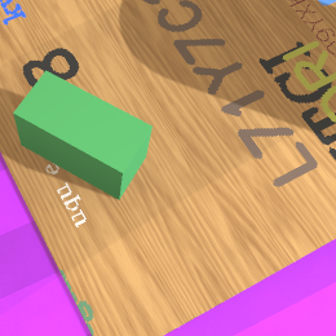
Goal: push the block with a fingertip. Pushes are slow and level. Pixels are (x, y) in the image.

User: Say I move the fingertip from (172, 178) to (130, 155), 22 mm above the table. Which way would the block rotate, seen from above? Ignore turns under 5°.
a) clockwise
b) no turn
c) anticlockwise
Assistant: b
